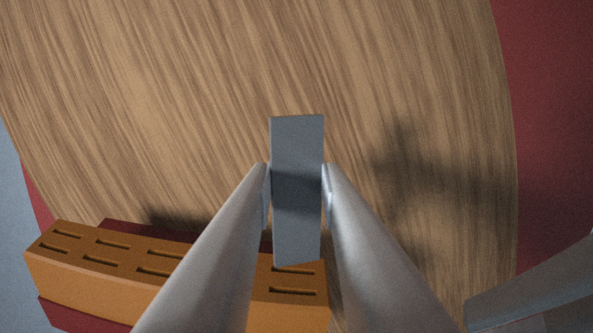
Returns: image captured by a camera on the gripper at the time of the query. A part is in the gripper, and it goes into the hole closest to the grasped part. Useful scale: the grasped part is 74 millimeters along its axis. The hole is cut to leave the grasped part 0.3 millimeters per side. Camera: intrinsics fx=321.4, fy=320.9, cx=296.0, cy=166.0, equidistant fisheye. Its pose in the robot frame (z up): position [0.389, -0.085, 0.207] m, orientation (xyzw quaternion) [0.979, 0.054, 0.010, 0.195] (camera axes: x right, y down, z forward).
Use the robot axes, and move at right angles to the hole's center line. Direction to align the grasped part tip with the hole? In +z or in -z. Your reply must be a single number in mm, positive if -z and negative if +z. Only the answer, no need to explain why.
+4.2
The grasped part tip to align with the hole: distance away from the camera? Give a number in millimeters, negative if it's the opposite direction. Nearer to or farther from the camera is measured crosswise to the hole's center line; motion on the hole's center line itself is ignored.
+4.1
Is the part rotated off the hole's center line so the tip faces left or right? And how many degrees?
6.5 deg right
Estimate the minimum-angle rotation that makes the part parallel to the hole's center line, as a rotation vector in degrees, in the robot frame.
[3, 0, -6]
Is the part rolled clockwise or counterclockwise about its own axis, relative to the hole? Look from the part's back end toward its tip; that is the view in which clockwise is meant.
counterclockwise
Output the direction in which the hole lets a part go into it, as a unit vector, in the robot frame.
[0.00, -1.00, 0.00]
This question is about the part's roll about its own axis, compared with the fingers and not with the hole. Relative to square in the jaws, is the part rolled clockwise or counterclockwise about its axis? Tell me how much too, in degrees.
17.6 deg counterclockwise
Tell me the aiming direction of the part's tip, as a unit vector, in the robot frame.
[0.11, -0.99, 0.04]
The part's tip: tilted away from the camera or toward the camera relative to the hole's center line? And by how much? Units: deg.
2.0 deg toward
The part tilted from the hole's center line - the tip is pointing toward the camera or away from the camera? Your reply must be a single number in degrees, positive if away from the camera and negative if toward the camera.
-2.0
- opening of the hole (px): (293, 270)
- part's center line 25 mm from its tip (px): (296, 219)
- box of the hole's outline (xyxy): [270, 266, 315, 275]
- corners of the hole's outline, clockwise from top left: (271, 266), (315, 269), (315, 275), (270, 271)
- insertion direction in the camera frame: [-0.11, 0.92, 0.38]
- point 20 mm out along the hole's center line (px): (297, 241)
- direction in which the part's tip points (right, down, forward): [0.00, 0.94, 0.34]
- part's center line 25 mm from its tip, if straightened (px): (302, 221)
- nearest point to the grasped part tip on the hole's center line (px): (295, 256)
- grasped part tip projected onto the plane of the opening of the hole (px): (294, 276)
